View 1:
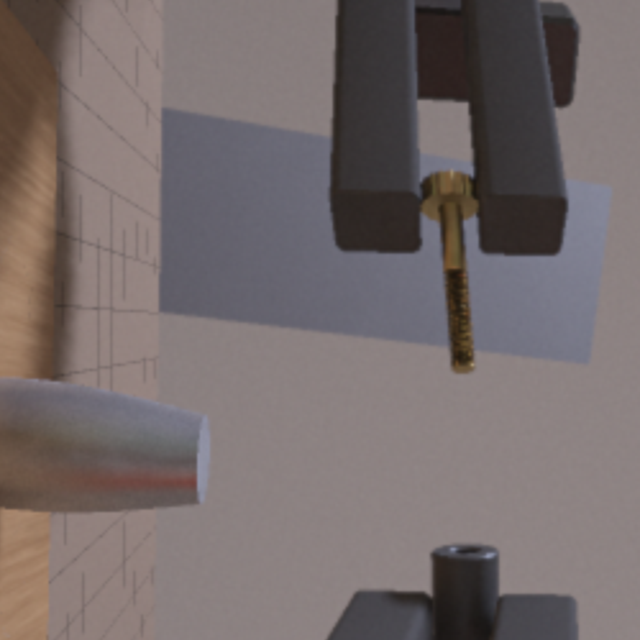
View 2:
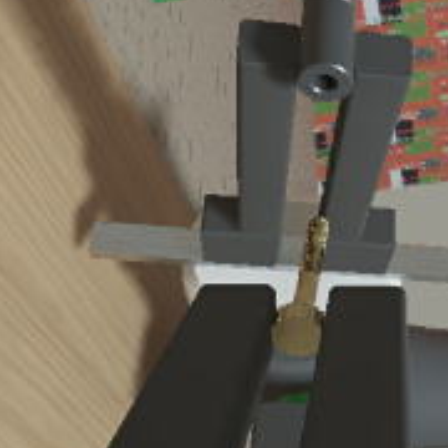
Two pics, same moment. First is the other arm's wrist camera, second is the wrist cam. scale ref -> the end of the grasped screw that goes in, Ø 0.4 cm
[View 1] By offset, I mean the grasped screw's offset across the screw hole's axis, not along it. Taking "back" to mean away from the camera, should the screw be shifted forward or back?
back
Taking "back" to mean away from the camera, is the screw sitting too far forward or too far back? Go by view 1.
too far forward
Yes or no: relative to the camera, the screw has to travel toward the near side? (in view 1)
No
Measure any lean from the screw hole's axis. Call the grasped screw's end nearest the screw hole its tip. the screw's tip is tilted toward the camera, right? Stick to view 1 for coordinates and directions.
yes
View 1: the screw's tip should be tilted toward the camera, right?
no
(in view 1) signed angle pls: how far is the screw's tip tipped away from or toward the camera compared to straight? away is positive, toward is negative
-20°
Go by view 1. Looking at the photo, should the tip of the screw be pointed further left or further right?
It should be pointed further left.
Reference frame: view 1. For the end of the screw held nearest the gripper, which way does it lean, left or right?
left
